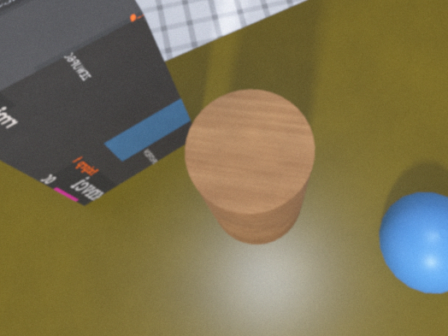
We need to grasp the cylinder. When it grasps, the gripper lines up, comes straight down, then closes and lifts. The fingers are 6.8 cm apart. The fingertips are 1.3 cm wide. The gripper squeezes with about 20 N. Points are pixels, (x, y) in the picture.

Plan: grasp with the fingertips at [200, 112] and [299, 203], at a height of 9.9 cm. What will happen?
It's held firmly, and lifts cleanly.
